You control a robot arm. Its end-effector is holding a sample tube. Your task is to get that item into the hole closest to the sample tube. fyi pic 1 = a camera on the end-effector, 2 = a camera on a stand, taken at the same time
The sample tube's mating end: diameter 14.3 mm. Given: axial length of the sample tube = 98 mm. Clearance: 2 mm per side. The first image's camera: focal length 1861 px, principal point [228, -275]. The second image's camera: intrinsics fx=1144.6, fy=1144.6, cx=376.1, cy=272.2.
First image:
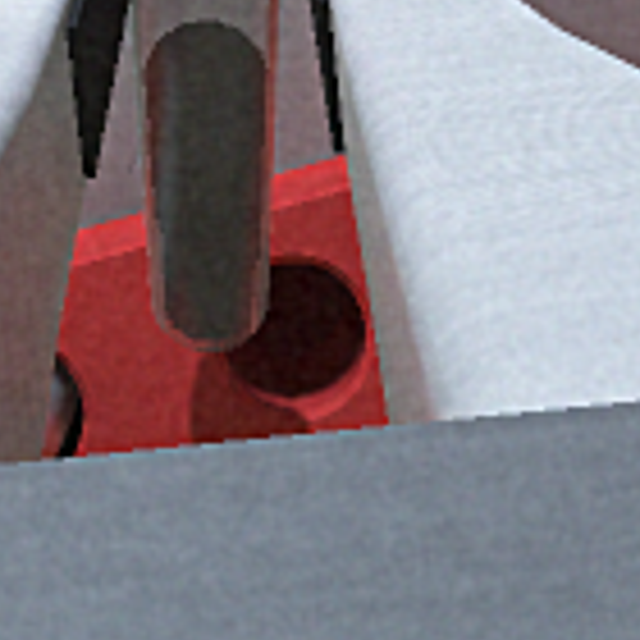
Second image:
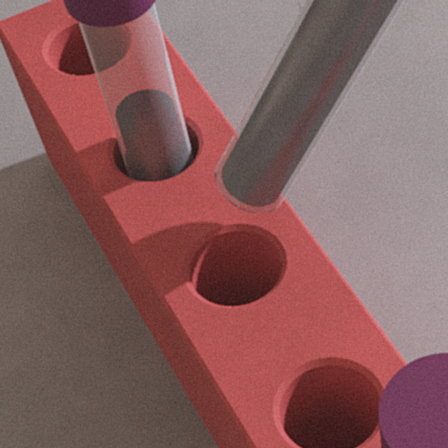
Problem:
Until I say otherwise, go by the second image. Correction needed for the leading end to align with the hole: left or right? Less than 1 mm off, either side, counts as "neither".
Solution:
left
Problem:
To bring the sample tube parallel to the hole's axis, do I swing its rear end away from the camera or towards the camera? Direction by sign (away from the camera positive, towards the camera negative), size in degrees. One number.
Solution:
-1
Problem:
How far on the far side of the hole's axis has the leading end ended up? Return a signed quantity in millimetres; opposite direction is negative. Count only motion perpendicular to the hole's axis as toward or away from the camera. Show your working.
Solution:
Leading end at [247, 188], hole at [235, 264]
Gap along the axis ≈ 8.7 mm
Pushed straight in, it lands at [252, 216]
Its miss has a component of 43.4 px away from the camera
Scale that way ≈ 3.99 px/mm
Offset = 43.4 / 3.99 = 10.9 mm
So: 10.9
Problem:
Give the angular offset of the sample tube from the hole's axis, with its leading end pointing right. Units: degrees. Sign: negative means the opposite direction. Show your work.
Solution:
Leading end at [247, 188]
30 mm back along its center line: [312, 74]
If it were straight, that would be at [224, 76]
The difference has a component of 87.5 px right
At about 5.72 px/mm, that's 87.5 / 5.72 = 15.3 mm
Its rear end leans asin(15.3 / 30) = 31° that way, so its leading end points left
So: -31
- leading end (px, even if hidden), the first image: [209, 298]
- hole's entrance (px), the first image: [294, 337]
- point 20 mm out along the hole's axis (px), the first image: [300, 364]
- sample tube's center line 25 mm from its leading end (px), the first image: [207, 206]
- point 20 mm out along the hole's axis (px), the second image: [219, 199]
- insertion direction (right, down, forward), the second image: [0.04, 0.58, 0.81]
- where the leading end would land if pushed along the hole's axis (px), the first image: [210, 289]
